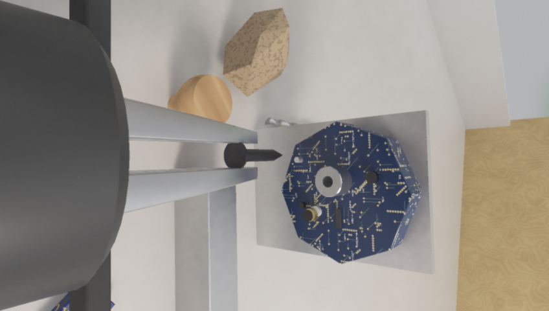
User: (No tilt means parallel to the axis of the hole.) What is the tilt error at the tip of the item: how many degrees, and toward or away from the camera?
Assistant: 4° away from the camera
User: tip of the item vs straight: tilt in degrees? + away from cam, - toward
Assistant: +4°
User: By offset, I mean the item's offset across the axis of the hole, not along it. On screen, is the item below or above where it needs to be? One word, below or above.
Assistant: above
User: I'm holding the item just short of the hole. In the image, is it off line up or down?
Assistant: up
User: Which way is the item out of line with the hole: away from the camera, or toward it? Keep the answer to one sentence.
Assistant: It is out of line away from the camera.
